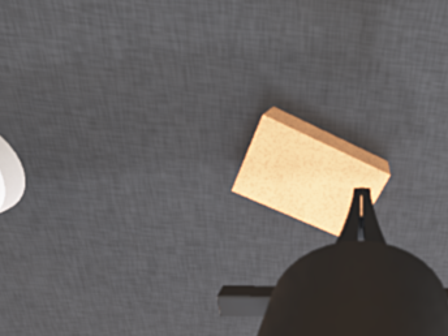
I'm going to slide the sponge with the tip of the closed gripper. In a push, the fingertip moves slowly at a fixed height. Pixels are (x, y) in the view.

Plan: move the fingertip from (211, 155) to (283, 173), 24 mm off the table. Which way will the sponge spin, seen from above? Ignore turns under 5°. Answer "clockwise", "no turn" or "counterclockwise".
no turn
